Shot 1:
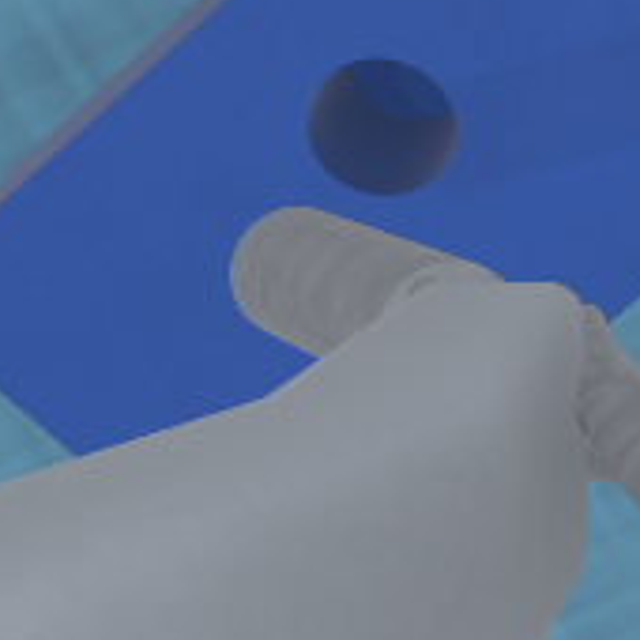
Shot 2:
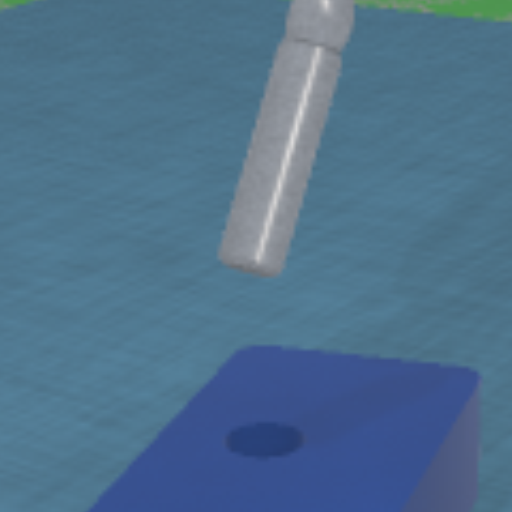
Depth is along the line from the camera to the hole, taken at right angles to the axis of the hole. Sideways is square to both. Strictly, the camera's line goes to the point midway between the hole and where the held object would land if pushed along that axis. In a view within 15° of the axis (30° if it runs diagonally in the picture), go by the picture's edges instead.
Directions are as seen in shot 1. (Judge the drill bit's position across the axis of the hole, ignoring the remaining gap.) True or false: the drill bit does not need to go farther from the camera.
True
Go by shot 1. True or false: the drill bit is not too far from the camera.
False
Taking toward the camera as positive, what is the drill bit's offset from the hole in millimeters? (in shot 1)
-1.4 mm
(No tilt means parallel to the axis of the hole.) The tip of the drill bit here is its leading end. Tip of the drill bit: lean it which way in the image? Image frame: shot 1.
Right
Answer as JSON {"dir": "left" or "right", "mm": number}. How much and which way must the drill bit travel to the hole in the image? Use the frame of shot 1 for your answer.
{"dir": "right", "mm": 1.8}
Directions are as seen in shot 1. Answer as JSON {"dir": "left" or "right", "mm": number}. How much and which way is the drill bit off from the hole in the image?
{"dir": "left", "mm": 1.8}
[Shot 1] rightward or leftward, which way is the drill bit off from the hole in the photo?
leftward
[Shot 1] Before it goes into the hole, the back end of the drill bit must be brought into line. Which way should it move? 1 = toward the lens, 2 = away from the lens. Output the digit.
2
